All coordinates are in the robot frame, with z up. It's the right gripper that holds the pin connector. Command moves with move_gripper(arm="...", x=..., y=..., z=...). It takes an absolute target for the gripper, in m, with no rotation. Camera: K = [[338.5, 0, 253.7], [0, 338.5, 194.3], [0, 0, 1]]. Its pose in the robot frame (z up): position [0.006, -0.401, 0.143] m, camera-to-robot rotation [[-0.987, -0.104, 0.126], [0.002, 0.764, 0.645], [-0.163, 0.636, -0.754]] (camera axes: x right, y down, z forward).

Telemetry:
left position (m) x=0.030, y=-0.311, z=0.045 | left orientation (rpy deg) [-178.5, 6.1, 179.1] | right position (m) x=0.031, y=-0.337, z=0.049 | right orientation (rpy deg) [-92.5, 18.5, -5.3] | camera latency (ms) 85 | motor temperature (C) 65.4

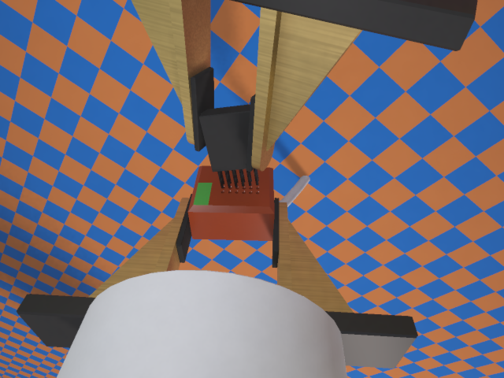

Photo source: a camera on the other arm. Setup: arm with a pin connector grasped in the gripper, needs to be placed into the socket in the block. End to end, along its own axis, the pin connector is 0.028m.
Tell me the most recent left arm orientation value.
[-178.5, 6.1, 179.1]
